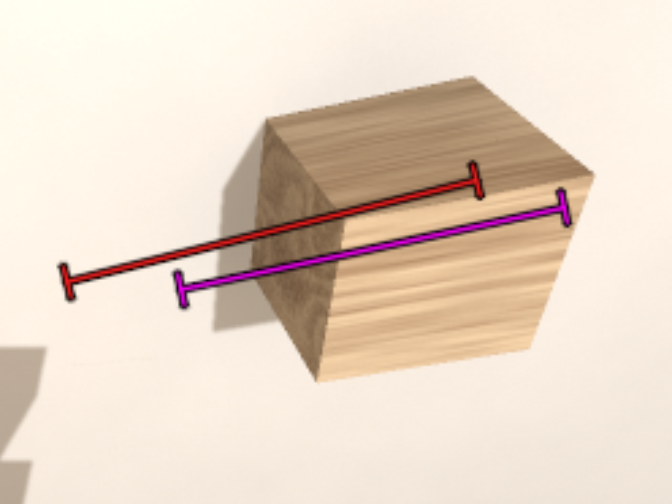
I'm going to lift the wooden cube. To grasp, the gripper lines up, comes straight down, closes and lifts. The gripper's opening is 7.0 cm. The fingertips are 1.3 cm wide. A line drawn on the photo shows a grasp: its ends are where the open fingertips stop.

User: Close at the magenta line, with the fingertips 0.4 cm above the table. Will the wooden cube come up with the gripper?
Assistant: Yes.
